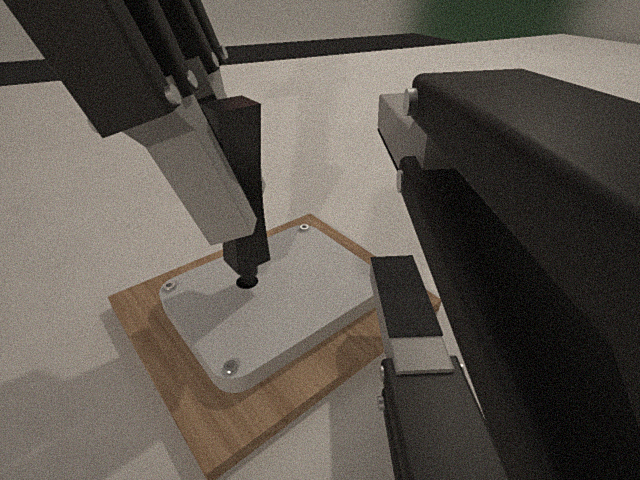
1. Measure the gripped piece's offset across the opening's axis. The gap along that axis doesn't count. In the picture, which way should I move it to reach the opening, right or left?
left
